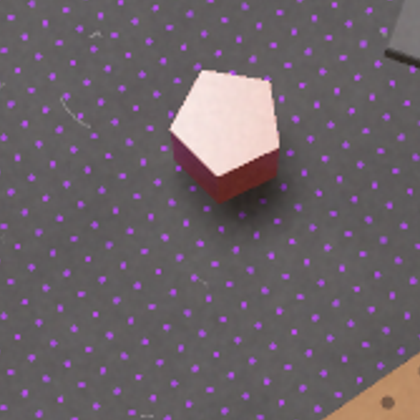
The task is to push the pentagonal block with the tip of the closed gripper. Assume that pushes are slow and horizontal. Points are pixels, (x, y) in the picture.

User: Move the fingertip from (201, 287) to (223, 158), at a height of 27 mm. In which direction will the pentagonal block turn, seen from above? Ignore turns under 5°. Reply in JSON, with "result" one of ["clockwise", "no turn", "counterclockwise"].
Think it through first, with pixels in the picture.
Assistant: In the picture, it goes mostly up.
The center of mass is at (227, 136). Projected to the push's height, it's at (227, 130).
The push's line passes through the center of mass.
Pushing up, through the center of mass, slides it with almost no turn.
Answer: {"result": "no turn"}
